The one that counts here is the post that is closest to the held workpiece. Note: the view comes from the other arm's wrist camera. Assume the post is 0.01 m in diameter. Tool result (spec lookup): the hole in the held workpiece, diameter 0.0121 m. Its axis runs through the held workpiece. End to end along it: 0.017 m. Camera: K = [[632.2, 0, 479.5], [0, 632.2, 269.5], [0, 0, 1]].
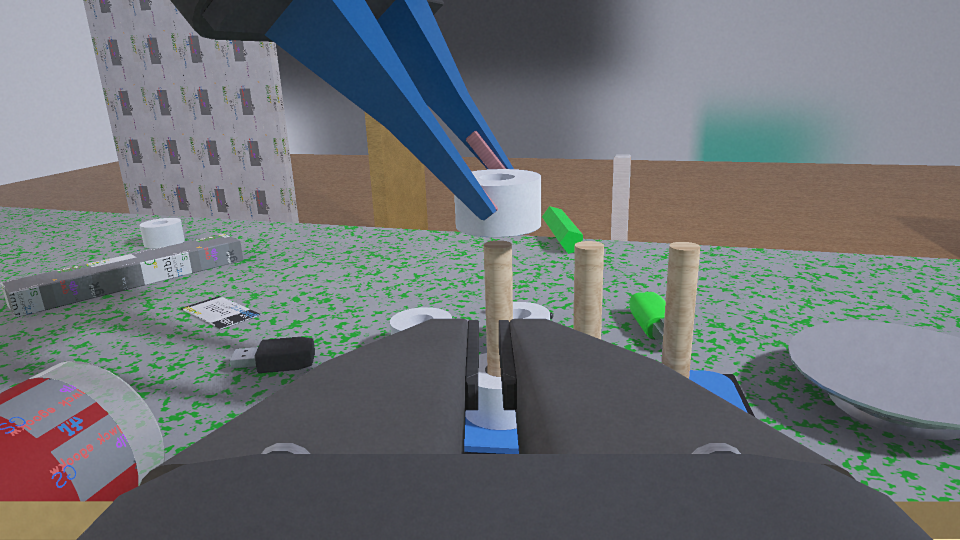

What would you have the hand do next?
It's lined up and straight, so slide it straight on.
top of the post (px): (497,244)
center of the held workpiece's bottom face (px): (498,225)
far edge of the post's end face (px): (497,240)
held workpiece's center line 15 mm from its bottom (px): (497,183)
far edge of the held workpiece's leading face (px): (498,215)
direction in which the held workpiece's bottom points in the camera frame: [0.03, 0.94, 0.33]
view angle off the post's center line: 73 deg

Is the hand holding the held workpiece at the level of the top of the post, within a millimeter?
no
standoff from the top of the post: 6.7 mm
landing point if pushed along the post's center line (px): (498,244)
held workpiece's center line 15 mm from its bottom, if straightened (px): (497,183)
